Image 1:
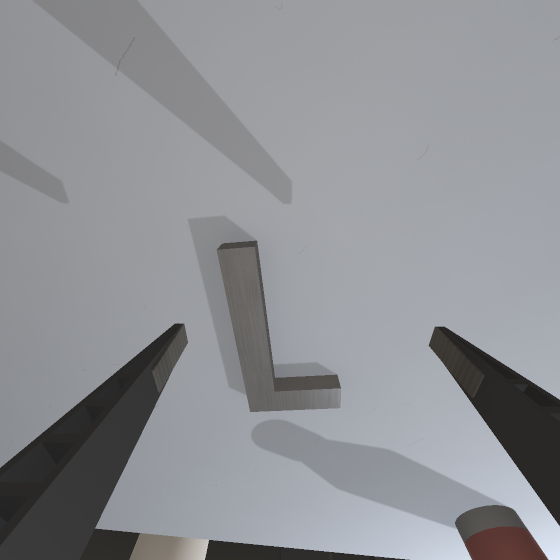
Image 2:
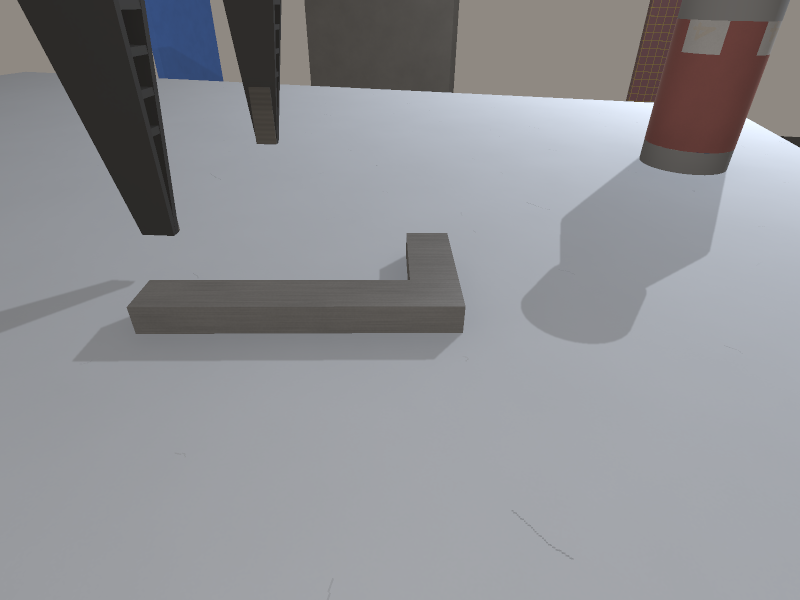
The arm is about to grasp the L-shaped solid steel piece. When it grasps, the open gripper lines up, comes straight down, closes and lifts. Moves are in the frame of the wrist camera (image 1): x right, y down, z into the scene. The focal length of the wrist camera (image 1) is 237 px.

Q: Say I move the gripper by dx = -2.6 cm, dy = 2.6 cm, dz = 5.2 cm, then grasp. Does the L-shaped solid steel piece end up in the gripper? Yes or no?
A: Yes
